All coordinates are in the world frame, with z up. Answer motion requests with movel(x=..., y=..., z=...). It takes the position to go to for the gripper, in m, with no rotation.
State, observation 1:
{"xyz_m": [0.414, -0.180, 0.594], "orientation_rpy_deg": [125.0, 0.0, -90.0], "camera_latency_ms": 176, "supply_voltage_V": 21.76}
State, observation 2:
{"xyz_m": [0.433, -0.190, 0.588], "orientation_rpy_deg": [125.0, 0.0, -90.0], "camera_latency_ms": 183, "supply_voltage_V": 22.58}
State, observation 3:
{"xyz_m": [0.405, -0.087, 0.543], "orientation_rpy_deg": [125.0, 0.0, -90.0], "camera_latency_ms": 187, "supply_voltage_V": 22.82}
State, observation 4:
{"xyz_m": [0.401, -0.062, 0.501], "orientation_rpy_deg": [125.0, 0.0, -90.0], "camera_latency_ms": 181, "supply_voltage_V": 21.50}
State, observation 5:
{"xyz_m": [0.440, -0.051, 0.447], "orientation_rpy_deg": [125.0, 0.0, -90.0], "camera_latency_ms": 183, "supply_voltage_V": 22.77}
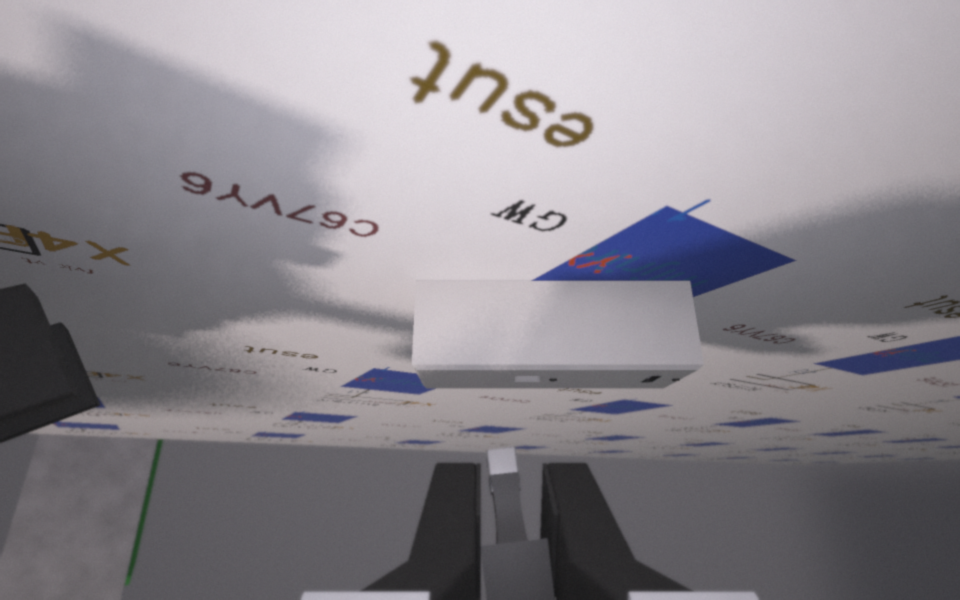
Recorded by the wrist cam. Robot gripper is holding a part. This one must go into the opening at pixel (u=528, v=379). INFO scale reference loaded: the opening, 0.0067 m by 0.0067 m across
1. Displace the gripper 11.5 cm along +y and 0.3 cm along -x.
movel(x=0.437, y=0.064, z=0.447)
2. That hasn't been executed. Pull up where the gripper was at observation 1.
[0.414, -0.180, 0.594]
